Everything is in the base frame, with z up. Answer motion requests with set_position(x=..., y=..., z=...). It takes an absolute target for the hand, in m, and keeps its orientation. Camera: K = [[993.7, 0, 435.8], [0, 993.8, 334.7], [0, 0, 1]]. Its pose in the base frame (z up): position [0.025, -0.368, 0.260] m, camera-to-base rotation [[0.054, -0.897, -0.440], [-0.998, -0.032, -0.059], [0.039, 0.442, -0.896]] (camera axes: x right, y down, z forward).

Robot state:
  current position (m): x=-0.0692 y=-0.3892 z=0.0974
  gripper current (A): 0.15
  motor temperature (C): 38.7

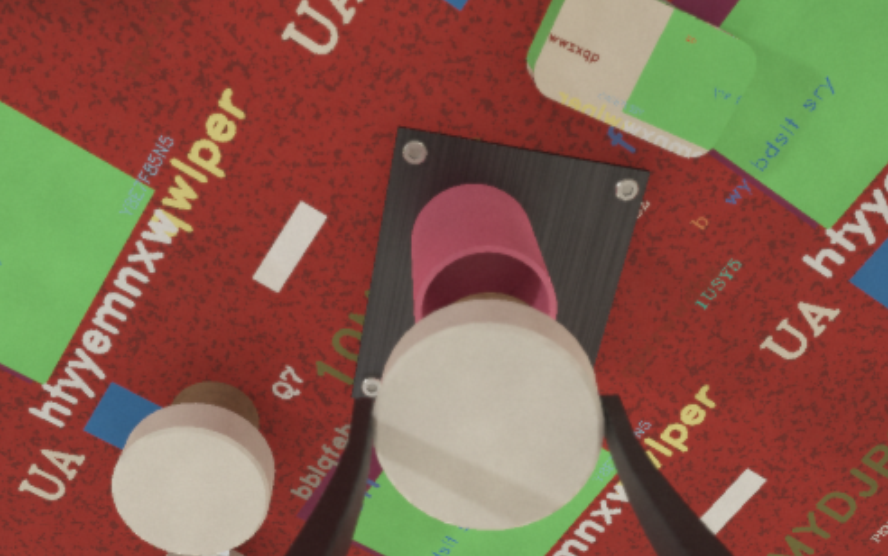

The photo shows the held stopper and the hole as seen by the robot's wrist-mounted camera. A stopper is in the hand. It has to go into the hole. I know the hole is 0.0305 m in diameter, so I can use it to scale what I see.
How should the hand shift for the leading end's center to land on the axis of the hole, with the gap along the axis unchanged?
set_position(x=-0.0698, y=-0.3901, z=0.0974)

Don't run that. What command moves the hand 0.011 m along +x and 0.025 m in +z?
set_position(x=-0.0582, y=-0.3892, z=0.1224)

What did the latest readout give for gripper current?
0.15 A
